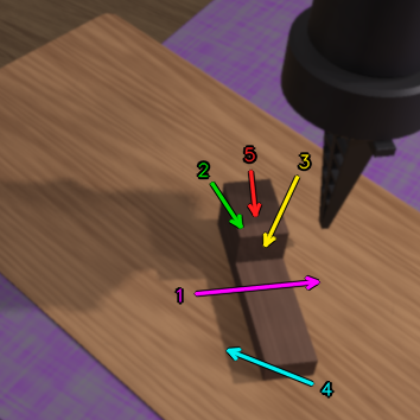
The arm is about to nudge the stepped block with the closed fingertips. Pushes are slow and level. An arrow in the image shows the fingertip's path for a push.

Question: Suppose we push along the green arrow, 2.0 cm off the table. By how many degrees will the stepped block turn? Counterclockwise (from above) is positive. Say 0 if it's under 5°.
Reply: 0
